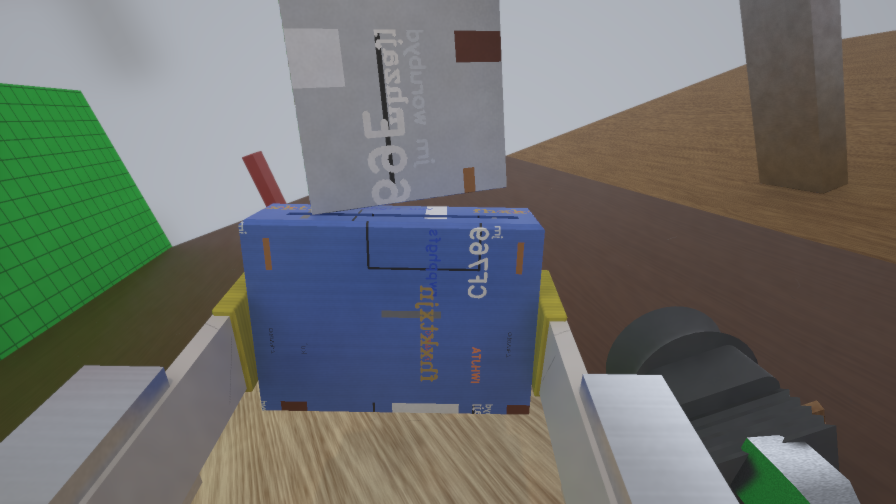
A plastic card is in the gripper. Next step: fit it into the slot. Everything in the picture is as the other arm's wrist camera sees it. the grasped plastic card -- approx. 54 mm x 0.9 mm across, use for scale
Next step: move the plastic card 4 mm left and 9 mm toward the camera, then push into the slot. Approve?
Not yet. Tilt the plastic card's back end 5 degrees right and 3 degrees toward the camera, pivoting on its leading end. Roll it 25 degrees clockwise, as seen from its back end. Then make that move, and slide it straight in.
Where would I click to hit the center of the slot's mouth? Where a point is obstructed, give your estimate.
(403, 215)
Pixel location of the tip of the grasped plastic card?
(417, 199)
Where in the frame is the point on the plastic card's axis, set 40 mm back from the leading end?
(402, 33)
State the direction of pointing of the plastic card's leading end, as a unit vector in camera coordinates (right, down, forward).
[0.07, 0.96, 0.27]
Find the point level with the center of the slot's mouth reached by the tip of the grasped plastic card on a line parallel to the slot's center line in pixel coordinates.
(417, 207)
